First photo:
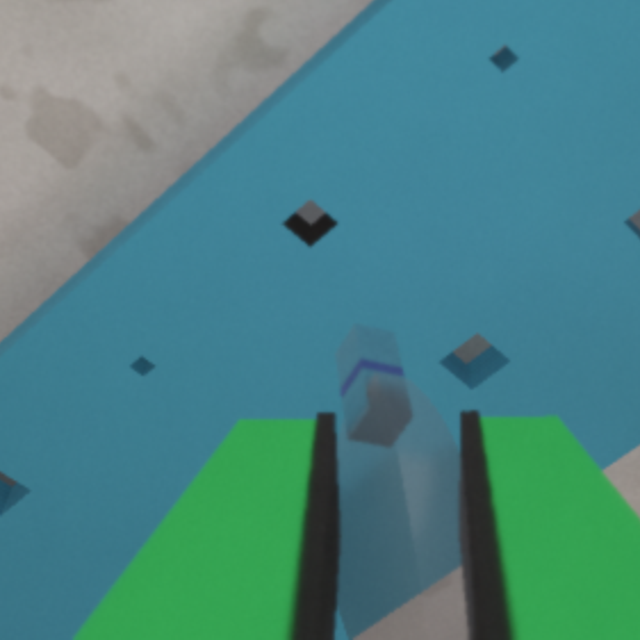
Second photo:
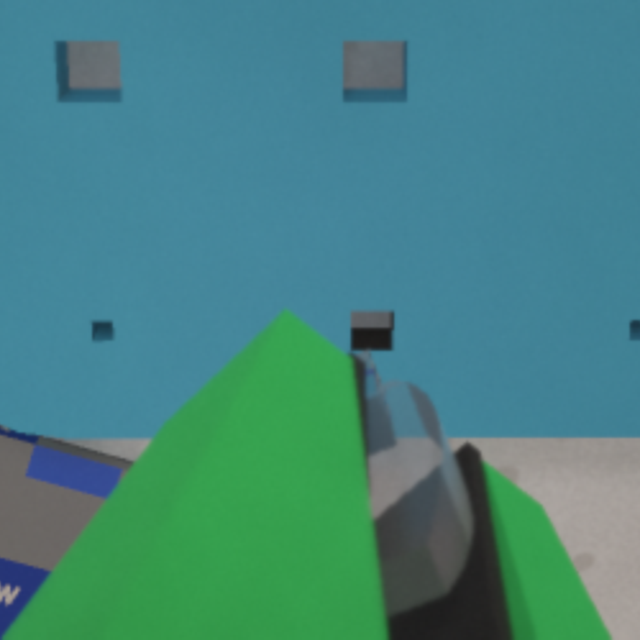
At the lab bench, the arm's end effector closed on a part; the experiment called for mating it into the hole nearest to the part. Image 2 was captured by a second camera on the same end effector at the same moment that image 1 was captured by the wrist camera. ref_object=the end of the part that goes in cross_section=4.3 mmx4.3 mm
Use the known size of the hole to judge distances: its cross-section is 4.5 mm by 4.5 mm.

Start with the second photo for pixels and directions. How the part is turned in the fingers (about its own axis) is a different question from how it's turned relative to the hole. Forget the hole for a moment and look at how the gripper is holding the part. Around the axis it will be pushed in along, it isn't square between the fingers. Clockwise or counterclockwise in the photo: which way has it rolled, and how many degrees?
clockwise, 28 degrees

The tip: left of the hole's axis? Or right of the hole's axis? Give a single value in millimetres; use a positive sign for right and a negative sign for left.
-2

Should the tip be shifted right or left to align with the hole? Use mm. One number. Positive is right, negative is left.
+2

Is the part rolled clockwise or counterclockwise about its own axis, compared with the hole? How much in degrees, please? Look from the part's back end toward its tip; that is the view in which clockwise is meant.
Counterclockwise, 21°

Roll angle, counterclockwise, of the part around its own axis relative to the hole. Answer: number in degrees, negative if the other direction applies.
+21

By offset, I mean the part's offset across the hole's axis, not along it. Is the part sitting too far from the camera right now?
No

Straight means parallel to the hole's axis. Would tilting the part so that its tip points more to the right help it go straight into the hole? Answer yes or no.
yes

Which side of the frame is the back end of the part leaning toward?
Right

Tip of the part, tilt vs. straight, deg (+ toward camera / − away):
-10°

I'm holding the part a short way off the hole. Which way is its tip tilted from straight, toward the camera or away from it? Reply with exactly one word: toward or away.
away
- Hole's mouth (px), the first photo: [310, 223]
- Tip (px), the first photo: [364, 341]
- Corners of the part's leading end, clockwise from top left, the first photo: [354, 321], [394, 331], [374, 360], [334, 352]
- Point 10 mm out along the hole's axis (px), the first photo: [308, 277]
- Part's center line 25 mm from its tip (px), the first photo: [412, 608]
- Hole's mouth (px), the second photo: [372, 330]
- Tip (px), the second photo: [354, 379]
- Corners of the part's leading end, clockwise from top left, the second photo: [323, 366], [368, 348], [386, 392], [340, 410]
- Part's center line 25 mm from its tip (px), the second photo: [376, 542]
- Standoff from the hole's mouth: 17 mm
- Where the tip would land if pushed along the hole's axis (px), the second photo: [350, 284]
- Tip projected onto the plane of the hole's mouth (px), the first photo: [358, 238]
